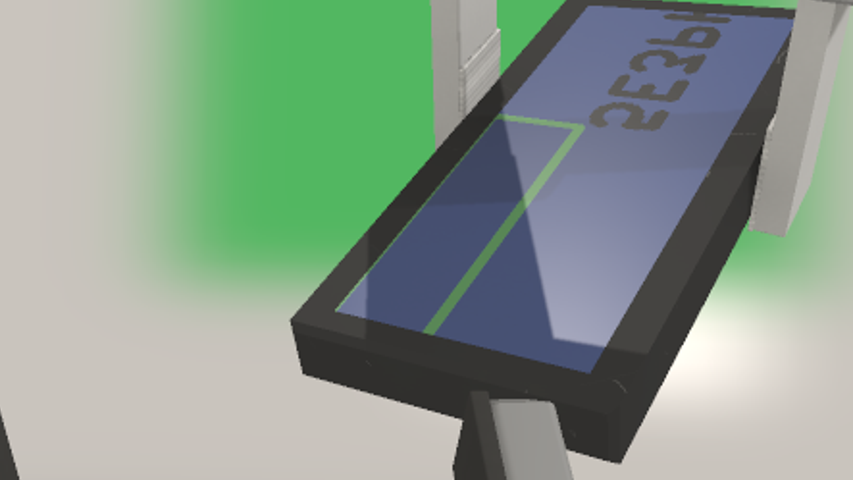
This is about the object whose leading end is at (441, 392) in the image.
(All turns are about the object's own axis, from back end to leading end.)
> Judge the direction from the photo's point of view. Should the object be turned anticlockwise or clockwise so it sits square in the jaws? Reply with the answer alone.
Clockwise
